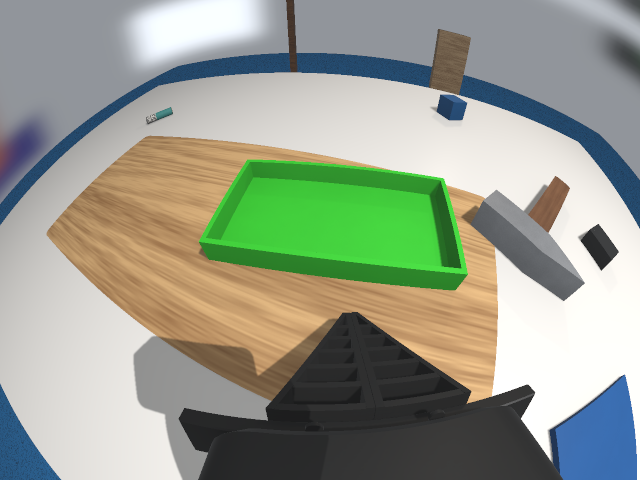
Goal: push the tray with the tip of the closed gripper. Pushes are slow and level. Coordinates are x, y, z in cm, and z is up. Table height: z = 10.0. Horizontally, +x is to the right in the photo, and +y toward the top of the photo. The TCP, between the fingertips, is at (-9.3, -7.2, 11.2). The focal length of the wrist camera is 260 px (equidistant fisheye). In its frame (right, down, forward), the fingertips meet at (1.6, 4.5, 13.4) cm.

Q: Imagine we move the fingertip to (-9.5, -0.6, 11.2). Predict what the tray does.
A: It slides along with almost no turn.

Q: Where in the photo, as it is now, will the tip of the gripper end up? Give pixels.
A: (340, 231)

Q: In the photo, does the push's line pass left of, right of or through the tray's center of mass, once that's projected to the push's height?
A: Through it

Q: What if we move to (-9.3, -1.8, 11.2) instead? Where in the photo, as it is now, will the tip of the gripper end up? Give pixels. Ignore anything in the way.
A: (344, 245)

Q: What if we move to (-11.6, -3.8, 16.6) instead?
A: (302, 206)

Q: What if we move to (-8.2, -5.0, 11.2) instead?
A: (366, 288)

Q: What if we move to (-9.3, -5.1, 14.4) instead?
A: (352, 258)

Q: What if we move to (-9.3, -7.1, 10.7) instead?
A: (348, 325)

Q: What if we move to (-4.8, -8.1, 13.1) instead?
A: (443, 321)
